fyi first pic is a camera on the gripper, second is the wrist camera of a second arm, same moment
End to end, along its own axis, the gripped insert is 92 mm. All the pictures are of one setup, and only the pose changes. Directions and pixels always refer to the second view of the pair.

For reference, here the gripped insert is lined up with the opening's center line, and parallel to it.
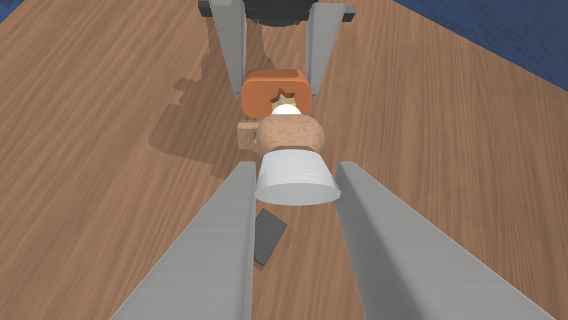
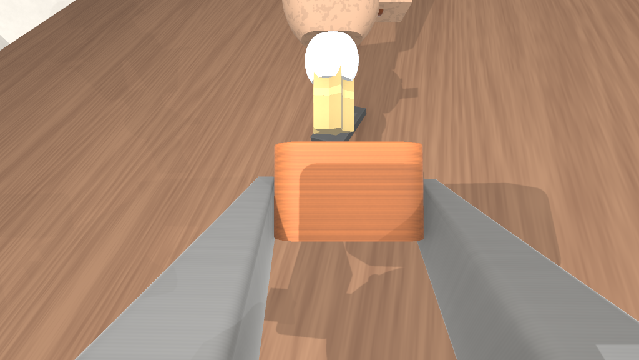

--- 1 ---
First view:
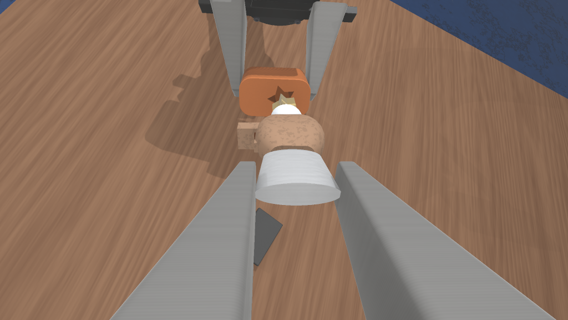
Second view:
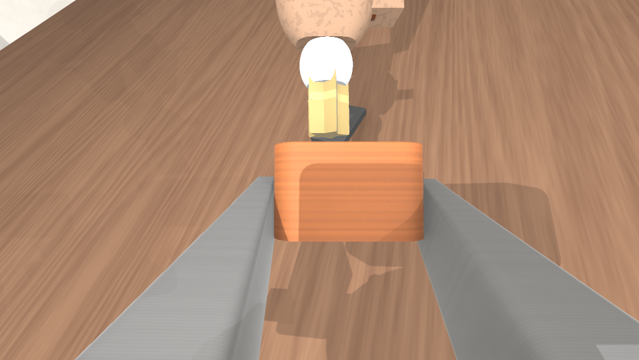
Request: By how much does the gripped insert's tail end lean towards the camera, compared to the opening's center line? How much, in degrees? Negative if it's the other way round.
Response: 0
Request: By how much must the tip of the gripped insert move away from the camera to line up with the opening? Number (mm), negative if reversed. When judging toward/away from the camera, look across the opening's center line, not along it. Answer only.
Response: -1.3
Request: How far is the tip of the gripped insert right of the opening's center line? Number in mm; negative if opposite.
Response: -1.6
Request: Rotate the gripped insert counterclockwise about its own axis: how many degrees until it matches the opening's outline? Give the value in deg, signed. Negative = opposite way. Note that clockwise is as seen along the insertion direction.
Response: -1
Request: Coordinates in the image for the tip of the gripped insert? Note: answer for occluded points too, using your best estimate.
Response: (327, 135)
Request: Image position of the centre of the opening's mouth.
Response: (331, 147)

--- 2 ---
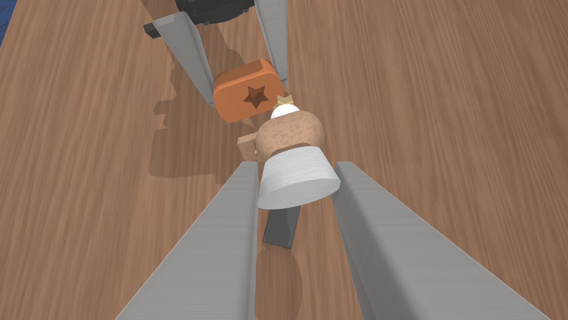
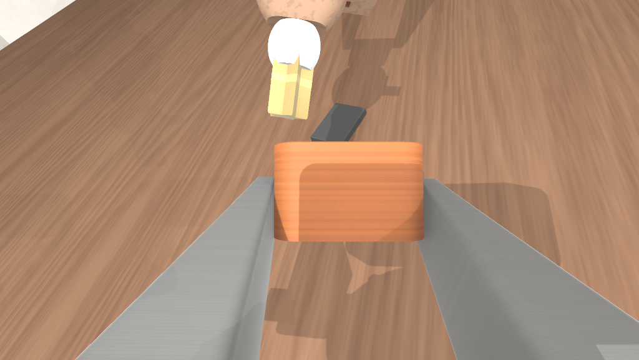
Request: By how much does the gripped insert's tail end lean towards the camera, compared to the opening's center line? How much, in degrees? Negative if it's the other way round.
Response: 6
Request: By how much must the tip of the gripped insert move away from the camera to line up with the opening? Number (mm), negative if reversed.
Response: -5.4
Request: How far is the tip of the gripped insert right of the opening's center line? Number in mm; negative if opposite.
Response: -16.2
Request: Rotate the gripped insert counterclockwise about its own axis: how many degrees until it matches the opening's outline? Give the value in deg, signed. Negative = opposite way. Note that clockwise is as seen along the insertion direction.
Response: -2
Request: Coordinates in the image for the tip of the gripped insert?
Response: (286, 116)
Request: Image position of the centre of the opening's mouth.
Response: (331, 147)

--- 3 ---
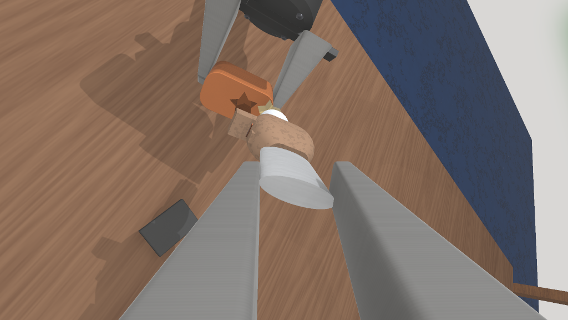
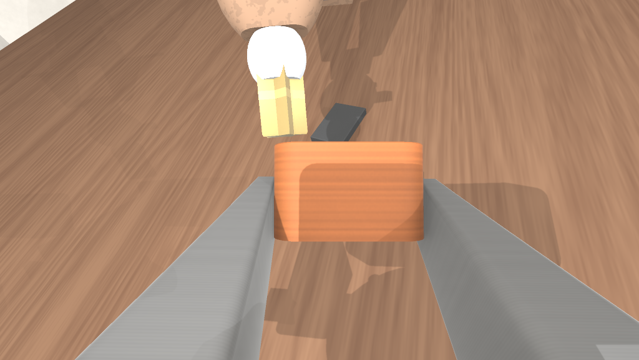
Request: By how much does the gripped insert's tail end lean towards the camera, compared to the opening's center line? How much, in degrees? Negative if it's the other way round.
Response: 7
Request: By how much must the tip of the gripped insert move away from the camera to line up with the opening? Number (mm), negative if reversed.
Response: 5.5
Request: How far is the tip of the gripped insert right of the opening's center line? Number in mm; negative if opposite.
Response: -16.1
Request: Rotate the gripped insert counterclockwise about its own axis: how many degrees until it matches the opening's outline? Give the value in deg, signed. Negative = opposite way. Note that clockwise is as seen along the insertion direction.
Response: 1
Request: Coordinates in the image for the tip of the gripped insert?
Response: (283, 135)
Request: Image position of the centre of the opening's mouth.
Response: (331, 147)
